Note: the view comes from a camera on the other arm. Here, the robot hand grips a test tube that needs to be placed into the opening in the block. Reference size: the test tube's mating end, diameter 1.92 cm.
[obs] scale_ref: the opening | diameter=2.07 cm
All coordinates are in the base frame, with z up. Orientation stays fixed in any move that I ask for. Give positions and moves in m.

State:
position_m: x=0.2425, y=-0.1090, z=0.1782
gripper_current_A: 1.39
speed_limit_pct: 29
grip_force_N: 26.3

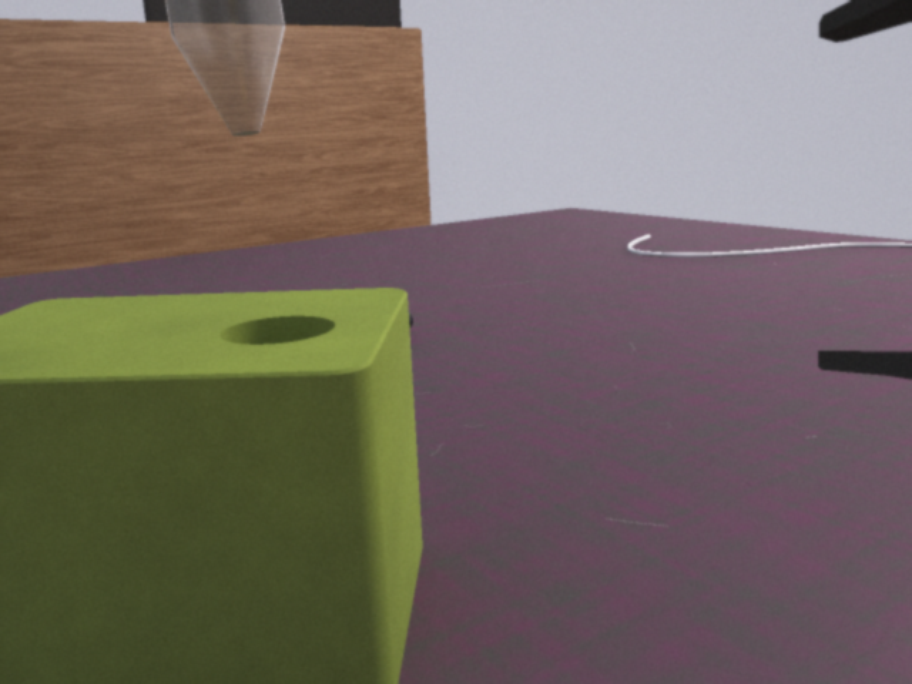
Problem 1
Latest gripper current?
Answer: 1.39 A

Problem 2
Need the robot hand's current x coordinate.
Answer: 0.2425 m
